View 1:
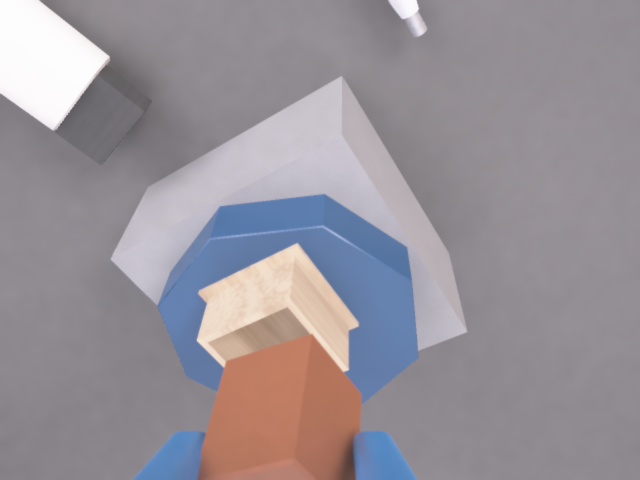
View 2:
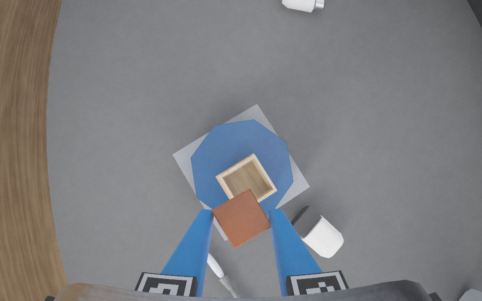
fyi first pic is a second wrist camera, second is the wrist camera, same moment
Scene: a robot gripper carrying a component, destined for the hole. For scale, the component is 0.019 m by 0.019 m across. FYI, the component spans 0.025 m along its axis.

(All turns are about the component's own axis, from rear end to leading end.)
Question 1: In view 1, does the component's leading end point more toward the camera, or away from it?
Away
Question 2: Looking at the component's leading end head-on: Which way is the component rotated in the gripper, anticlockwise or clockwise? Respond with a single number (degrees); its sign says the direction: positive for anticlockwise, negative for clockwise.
-30
